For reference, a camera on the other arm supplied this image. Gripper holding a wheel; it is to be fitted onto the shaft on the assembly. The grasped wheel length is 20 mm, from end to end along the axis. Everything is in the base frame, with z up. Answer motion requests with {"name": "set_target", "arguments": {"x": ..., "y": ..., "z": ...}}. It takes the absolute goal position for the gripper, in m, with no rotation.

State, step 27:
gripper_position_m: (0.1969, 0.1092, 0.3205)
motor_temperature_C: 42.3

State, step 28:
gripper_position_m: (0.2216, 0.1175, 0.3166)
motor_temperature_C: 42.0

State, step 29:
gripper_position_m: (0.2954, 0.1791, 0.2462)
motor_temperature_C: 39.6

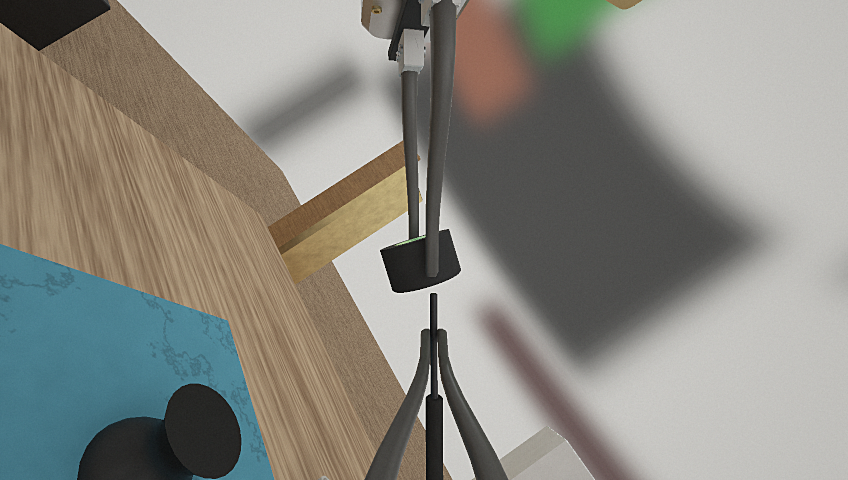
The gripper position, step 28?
(0.2216, 0.1175, 0.3166)
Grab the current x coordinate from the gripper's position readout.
0.2954
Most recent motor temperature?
39.6 C
